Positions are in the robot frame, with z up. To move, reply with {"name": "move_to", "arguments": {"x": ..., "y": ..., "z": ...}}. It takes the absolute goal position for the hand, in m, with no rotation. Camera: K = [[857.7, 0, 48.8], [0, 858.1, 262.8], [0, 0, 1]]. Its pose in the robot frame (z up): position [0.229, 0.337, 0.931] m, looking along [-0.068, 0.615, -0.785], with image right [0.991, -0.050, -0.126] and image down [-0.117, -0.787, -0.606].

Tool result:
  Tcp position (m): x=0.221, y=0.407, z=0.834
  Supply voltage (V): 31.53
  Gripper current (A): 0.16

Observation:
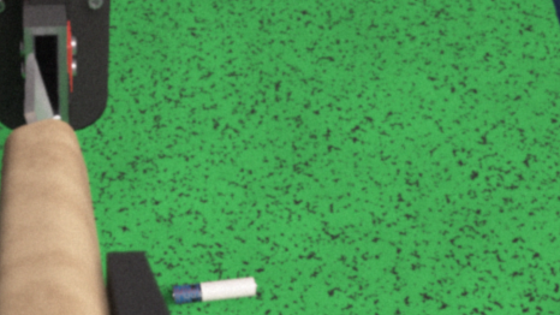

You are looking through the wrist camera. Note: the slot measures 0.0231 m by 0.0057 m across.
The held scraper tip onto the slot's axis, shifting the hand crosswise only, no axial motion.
{"name": "move_to", "arguments": {"x": 0.222, "y": 0.407, "z": 0.832}}
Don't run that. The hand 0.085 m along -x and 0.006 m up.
{"name": "move_to", "arguments": {"x": 0.136, "y": 0.407, "z": 0.840}}
